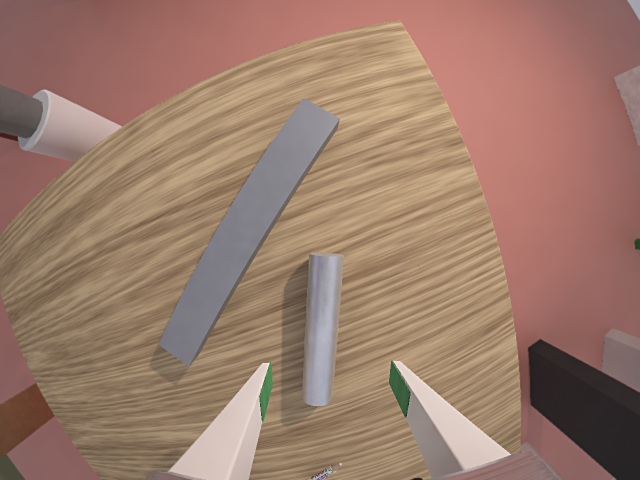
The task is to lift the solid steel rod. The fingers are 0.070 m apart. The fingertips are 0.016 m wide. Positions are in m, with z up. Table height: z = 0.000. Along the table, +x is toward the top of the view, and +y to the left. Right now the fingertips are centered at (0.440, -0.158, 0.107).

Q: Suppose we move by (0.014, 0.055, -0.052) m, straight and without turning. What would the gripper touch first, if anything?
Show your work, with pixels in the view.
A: Path of the gripper's tip: (331, 374) to (254, 322)
Height above the table: 0.107 m to 0.056 m
Nothing is in the way.
Answer: Nothing
